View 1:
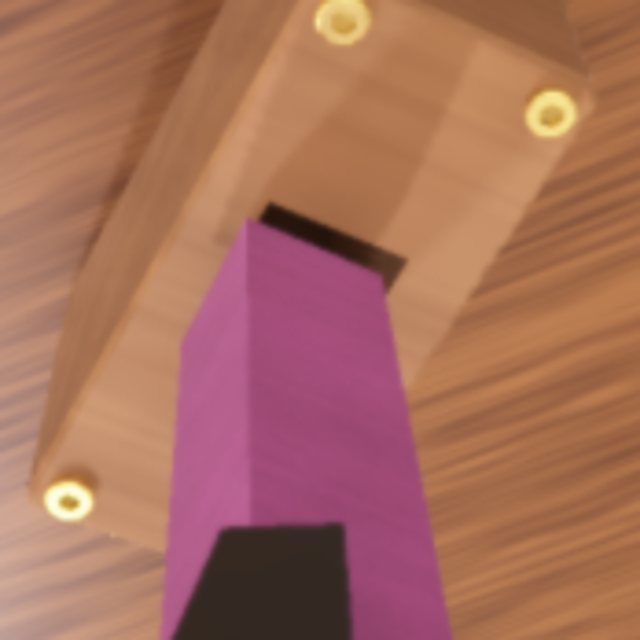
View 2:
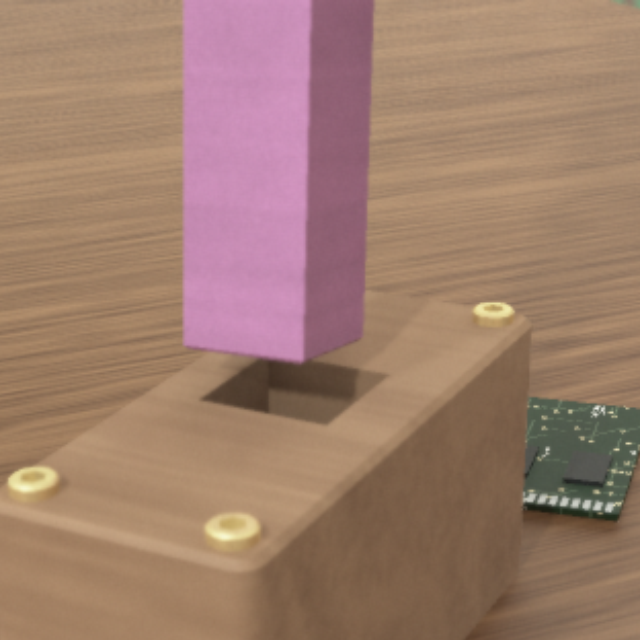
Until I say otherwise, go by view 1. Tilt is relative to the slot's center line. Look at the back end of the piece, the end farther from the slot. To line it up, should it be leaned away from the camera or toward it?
Away

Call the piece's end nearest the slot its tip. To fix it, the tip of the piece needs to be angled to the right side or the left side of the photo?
It needs to be angled to the right side.

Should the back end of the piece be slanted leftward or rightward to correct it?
It should be slanted leftward.

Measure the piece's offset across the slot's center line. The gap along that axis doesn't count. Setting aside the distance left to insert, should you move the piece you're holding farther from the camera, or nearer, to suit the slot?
Farther

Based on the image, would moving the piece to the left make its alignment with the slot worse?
Yes
